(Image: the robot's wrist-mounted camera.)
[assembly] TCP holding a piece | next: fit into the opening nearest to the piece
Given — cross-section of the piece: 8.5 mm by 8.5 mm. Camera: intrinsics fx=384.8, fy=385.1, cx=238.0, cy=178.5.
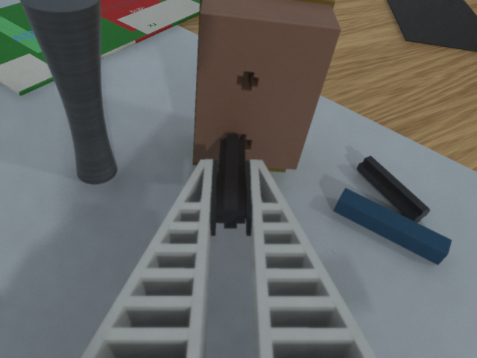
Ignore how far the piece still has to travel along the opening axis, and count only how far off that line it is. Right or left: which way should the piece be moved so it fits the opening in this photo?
right
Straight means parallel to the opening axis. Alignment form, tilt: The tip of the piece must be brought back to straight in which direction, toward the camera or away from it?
The tip must be brought back 2° toward the camera.
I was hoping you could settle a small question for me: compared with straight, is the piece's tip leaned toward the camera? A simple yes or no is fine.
No
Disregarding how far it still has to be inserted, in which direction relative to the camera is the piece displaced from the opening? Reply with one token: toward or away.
toward
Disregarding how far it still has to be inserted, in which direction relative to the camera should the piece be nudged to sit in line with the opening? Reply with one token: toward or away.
away
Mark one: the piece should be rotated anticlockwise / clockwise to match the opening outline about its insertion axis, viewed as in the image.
clockwise
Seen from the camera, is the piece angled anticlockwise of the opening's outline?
Yes
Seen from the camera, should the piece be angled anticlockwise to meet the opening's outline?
No
